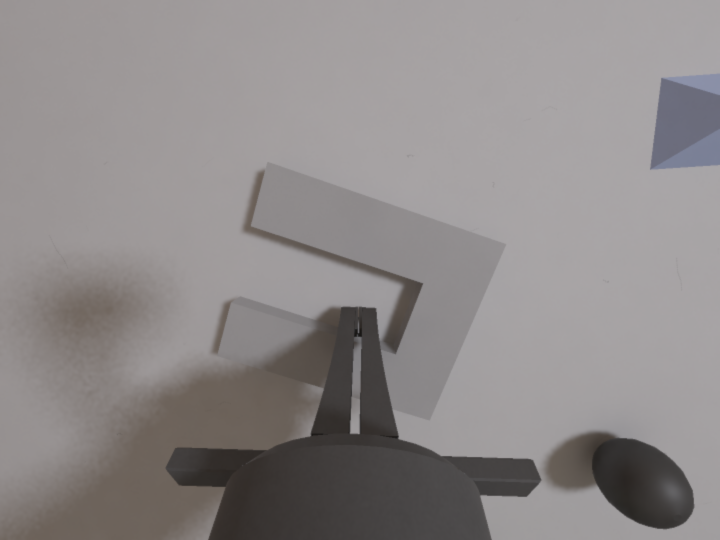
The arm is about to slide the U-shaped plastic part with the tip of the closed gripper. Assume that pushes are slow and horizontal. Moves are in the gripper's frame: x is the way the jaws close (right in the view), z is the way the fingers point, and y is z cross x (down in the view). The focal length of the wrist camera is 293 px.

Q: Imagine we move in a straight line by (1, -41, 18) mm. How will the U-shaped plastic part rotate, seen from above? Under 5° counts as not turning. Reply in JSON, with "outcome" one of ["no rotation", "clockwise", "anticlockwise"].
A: {"outcome": "no rotation"}
